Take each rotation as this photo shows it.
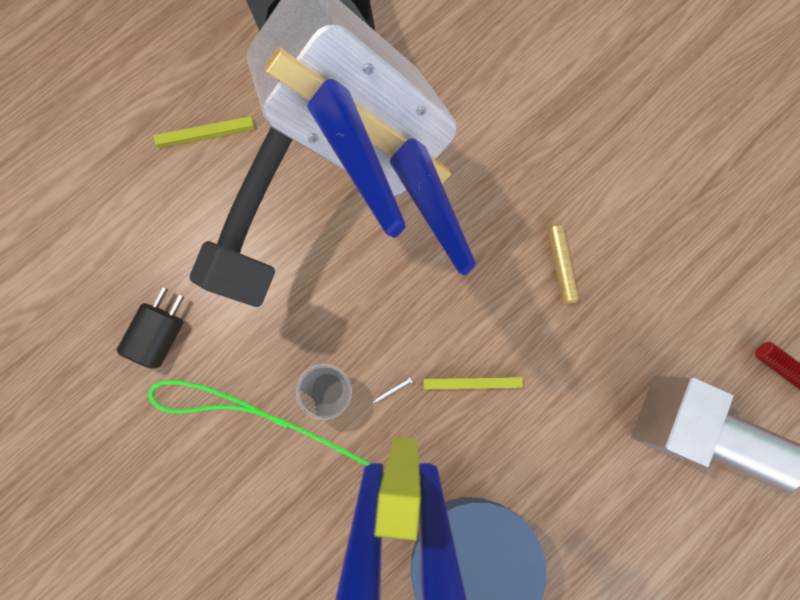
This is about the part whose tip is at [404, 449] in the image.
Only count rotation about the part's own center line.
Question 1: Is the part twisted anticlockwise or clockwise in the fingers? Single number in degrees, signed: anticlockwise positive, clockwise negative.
-6
